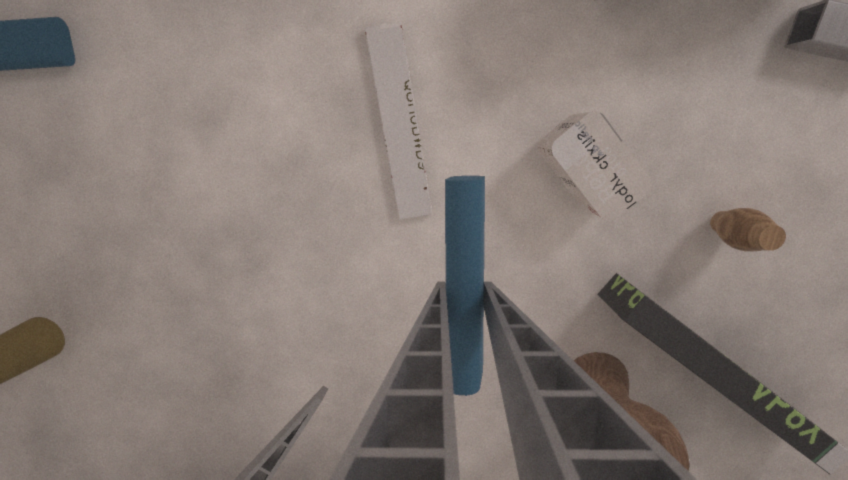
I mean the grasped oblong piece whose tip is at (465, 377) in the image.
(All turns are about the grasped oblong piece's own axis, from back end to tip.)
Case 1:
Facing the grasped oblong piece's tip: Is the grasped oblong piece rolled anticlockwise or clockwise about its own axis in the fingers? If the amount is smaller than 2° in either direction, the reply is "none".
Anticlockwise
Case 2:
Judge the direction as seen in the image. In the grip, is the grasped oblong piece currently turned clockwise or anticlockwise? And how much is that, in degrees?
Clockwise, 10°
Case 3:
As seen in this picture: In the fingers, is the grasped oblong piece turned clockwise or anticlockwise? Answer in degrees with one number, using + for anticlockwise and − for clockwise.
-10
